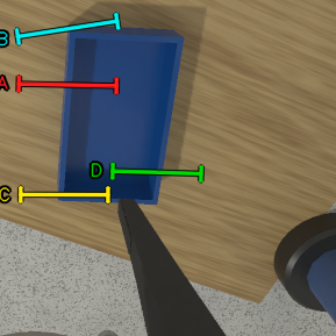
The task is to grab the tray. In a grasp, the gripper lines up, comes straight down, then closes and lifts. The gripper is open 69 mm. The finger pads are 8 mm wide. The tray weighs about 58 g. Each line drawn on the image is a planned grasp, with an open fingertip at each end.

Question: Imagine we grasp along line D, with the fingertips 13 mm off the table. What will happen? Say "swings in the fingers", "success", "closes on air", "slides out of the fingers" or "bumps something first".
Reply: success
